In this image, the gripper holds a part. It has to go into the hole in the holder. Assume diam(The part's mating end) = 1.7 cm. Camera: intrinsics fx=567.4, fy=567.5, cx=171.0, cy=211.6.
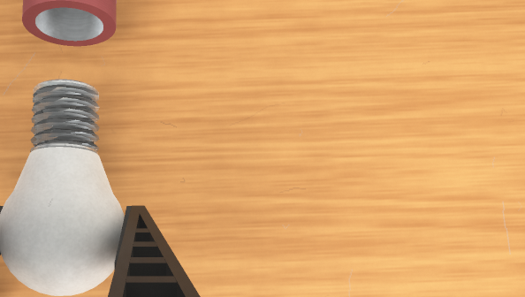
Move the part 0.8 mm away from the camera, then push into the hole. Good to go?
Yes. It's already straight, so go ahead.

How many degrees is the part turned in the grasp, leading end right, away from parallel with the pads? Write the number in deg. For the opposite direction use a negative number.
-0.5
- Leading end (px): (66, 90)
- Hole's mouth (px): (69, 25)
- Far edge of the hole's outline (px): (69, 40)
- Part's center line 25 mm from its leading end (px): (64, 187)
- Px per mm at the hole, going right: 3.9
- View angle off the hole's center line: 62.5°
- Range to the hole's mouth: 15.8 cm
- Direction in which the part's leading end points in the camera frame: [-0.01, -0.99, 0.16]
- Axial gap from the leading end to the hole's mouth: 18.4 mm
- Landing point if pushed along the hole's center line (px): (68, 23)
